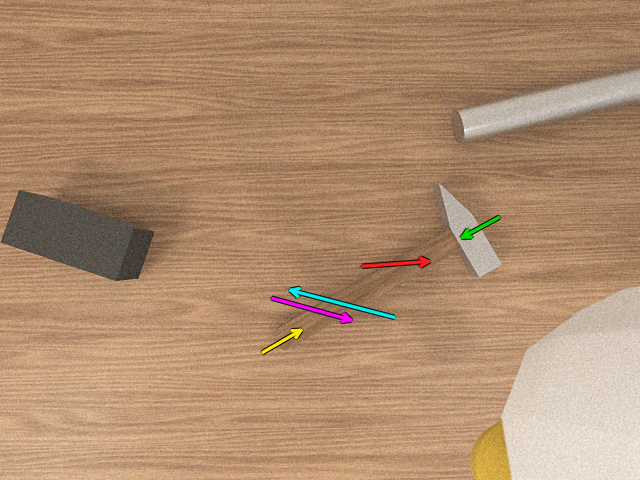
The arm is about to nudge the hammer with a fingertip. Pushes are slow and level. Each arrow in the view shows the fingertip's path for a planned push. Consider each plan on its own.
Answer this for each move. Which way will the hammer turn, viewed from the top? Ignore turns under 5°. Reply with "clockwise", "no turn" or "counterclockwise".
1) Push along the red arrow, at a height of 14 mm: counterclockwise
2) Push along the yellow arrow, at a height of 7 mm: no turn
